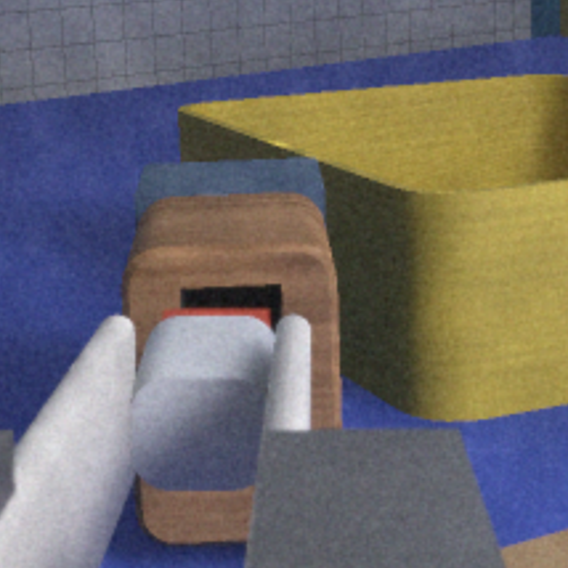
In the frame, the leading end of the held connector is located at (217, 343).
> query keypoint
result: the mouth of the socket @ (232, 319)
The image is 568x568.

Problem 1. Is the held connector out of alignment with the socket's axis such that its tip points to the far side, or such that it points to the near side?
Near side

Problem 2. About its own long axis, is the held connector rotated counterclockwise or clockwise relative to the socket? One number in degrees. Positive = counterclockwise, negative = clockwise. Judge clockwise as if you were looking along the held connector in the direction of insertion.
-2

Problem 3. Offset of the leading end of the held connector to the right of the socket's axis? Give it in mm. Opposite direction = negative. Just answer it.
-1.8

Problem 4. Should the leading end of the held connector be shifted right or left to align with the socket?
Right

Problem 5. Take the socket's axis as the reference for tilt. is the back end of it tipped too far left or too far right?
left
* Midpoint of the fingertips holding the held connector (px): (206, 398)
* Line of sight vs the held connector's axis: 19°
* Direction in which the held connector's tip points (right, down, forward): [-0.02, -0.28, 0.96]
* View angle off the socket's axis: 15°
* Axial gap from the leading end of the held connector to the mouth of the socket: 11.1 mm
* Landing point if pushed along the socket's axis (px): (219, 320)
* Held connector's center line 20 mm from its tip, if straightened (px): (215, 390)
